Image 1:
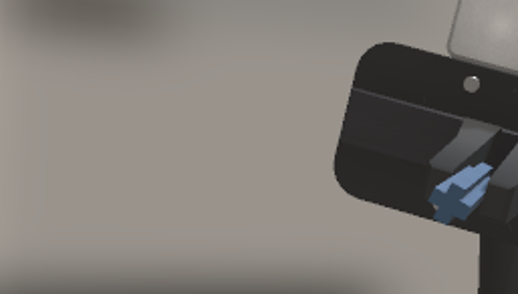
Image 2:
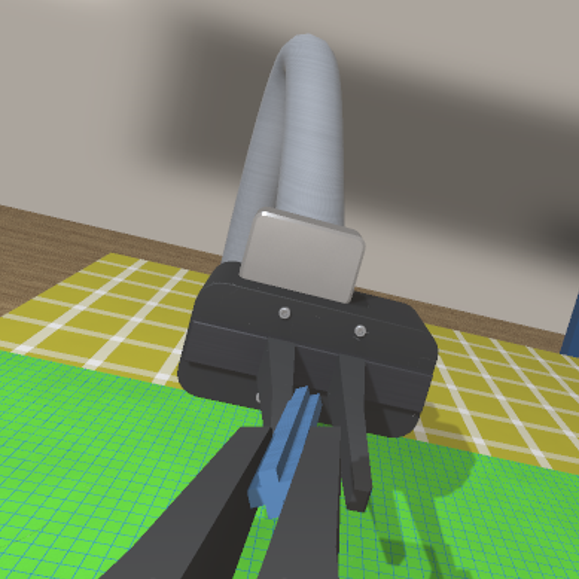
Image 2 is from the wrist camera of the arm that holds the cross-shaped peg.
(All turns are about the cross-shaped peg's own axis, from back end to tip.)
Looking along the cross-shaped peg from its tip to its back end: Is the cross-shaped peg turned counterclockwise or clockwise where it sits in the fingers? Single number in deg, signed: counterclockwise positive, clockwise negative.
-13
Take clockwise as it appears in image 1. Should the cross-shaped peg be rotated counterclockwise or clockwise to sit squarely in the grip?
counterclockwise
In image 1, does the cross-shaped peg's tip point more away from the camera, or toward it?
toward
